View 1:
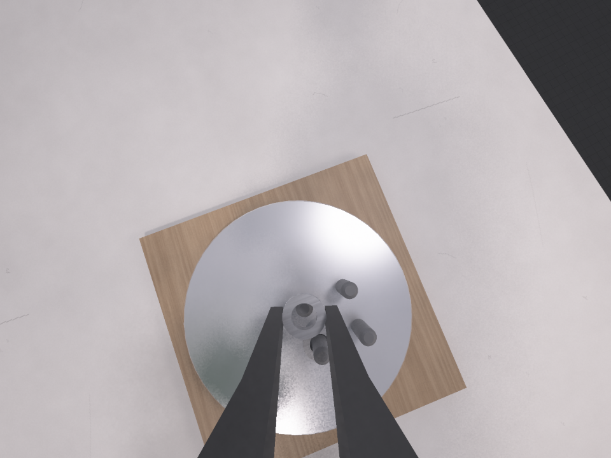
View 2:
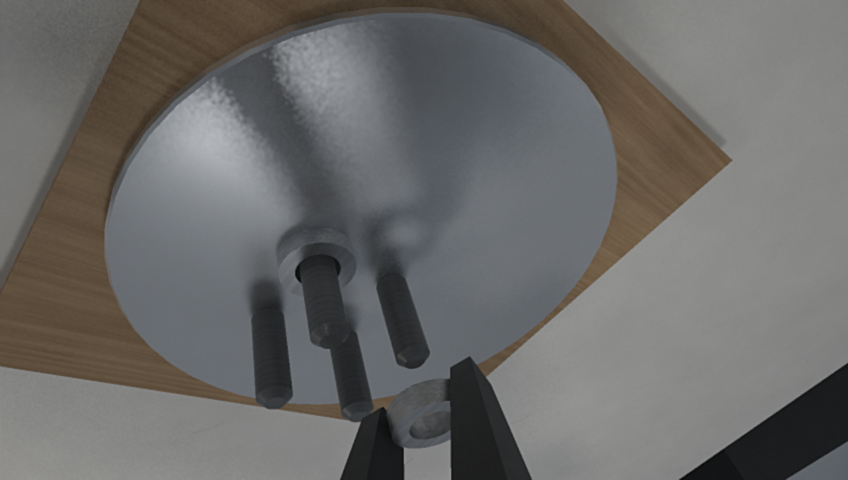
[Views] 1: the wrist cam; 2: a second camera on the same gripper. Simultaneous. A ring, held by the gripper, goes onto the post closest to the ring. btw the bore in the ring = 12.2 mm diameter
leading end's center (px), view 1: (304, 314)
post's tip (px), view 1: (304, 308)
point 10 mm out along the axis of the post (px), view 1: (304, 311)
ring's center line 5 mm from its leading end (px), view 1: (304, 316)
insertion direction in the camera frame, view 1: [-0.01, 0.12, 0.99]
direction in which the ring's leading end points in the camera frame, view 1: [0.00, 0.12, 0.99]
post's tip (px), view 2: (415, 362)
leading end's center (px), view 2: (426, 402)
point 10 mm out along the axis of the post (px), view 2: (424, 395)
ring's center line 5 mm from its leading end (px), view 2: (432, 420)
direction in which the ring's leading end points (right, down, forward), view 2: [-0.27, -0.65, 0.71]
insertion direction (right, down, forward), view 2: [-0.27, -0.66, 0.70]
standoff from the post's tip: 12.5 mm
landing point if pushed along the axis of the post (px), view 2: (414, 361)
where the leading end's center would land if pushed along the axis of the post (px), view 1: (304, 310)
